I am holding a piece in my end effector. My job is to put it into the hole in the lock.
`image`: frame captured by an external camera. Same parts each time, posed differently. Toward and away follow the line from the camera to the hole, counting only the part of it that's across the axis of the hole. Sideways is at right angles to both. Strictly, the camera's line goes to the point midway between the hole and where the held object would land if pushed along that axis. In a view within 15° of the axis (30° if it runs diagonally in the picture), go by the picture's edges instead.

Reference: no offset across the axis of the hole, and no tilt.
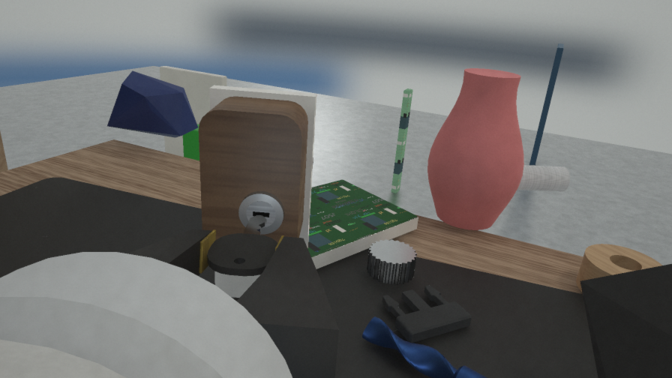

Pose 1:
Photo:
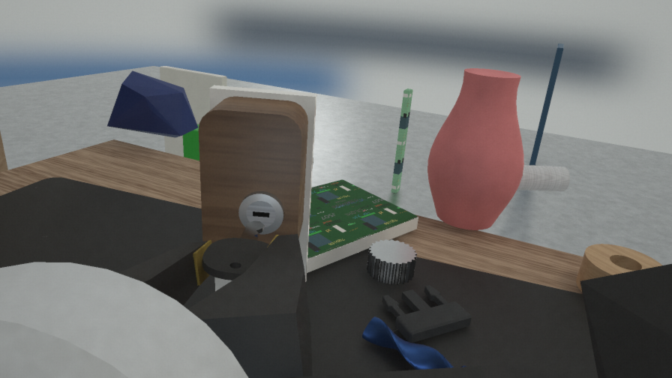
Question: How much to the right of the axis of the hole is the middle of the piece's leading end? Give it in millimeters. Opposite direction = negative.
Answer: 0.0
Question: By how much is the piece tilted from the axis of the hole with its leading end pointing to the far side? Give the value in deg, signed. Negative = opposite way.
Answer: 2
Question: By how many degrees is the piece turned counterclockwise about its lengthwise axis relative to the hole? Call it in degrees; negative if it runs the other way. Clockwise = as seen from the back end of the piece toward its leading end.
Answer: -3
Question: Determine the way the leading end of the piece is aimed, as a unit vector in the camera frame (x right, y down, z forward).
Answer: [0.03, -0.34, 0.94]
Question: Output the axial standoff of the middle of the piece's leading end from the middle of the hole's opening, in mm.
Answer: 8.3 mm

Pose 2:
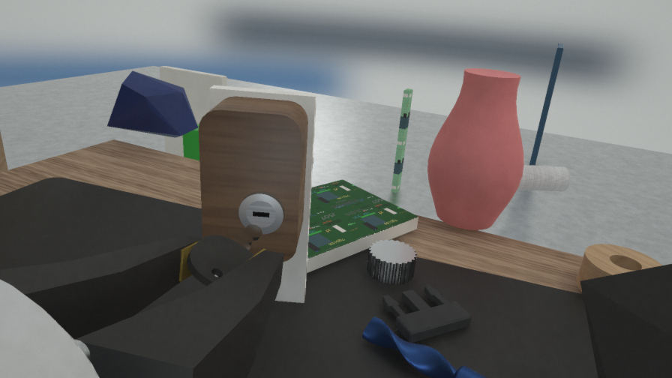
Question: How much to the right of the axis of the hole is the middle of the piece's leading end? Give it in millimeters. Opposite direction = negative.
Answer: 0.8
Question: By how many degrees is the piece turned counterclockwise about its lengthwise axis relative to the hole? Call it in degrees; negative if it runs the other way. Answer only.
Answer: -27
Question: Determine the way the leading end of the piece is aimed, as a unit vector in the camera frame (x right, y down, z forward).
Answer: [0.22, -0.35, 0.91]
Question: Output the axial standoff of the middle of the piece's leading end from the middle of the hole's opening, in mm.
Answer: 10.4 mm

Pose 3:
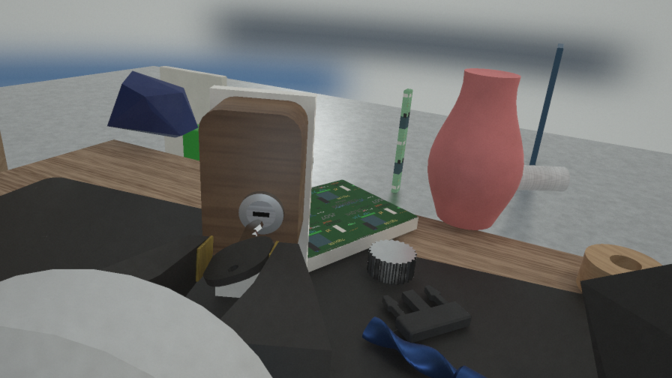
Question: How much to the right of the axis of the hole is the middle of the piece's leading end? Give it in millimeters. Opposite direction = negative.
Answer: -0.5
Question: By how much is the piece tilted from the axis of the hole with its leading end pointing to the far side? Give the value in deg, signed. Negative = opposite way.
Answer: 0
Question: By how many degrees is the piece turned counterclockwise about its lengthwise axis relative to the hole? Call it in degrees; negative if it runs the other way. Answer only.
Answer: 23
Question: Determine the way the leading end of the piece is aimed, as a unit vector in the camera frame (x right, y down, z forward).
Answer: [0.03, -0.37, 0.93]
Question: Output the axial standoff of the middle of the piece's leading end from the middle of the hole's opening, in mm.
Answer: 10.1 mm

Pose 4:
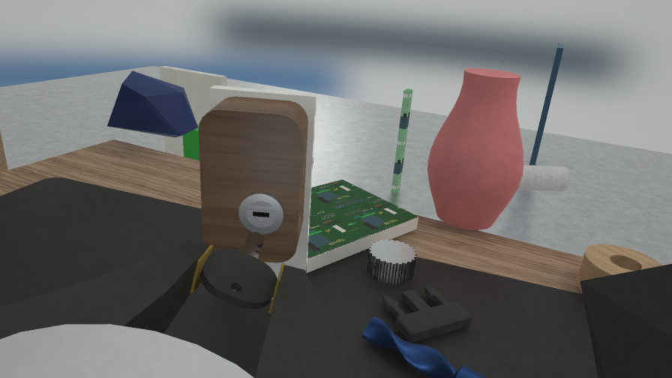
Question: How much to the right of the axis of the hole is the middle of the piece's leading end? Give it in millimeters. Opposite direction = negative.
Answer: 2.0
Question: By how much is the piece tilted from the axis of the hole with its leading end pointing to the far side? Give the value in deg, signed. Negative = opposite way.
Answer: 0
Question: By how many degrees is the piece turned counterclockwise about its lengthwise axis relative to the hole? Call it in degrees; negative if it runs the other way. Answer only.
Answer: -21
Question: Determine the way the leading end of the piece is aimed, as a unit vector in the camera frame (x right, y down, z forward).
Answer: [0.03, -0.37, 0.93]
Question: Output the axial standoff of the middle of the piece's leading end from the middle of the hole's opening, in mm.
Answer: 19.6 mm

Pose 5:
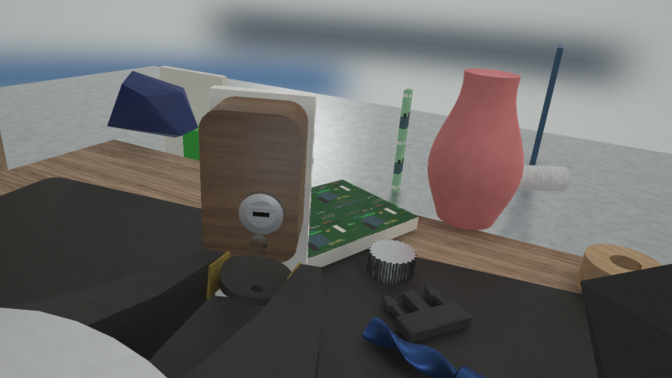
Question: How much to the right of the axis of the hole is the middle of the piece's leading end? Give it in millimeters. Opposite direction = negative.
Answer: 2.9
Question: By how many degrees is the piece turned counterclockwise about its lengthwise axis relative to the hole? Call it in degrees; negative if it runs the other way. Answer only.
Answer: -10
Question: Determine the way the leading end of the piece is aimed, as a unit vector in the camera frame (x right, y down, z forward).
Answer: [-0.13, -0.38, 0.91]
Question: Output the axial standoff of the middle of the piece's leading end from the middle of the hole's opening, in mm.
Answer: 16.7 mm

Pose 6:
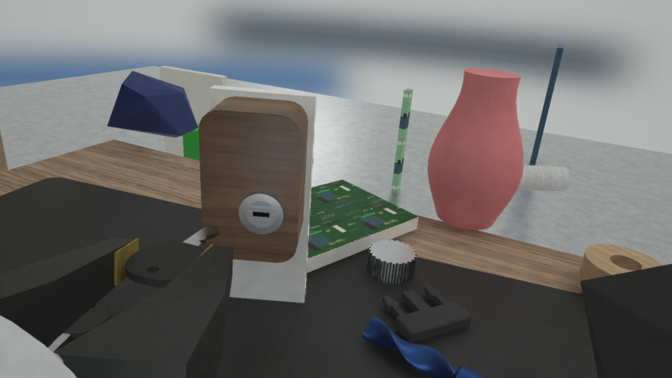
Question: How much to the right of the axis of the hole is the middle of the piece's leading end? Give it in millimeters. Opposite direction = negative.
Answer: -14.3
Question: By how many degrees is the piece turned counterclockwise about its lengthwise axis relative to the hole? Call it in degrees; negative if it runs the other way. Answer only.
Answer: 0
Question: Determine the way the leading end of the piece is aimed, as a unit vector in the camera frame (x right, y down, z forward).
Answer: [0.31, -0.31, 0.90]
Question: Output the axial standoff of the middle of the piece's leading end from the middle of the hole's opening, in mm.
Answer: 14.9 mm

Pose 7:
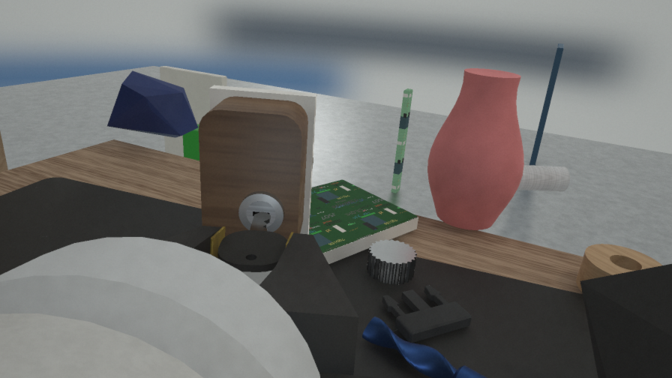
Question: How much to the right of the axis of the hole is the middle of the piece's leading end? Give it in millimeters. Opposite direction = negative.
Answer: 0.9
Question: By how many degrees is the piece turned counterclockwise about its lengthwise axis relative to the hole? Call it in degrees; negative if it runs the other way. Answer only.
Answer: 0
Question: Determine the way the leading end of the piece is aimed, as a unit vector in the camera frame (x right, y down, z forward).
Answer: [-0.04, -0.38, 0.92]
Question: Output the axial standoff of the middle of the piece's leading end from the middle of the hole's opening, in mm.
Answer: 1.7 mm
